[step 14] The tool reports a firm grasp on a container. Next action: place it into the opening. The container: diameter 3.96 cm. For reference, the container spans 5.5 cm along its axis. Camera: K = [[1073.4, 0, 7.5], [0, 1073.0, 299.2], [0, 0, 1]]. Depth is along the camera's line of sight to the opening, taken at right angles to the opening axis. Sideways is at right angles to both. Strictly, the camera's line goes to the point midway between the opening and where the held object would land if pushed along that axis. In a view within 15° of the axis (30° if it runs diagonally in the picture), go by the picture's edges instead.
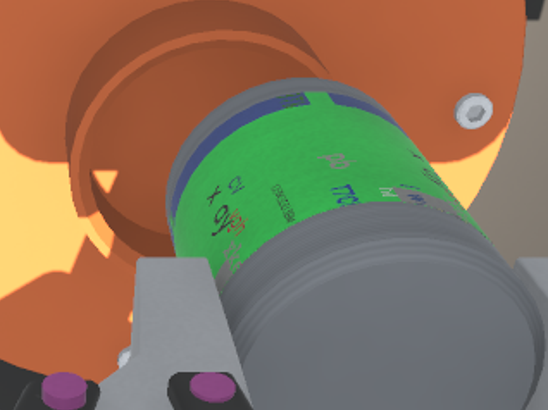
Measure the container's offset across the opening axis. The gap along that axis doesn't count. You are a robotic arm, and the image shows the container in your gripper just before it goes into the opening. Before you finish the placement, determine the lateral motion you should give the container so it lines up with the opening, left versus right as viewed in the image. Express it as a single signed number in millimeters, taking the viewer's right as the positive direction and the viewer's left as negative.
-10 mm
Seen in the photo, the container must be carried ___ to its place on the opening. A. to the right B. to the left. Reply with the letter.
B
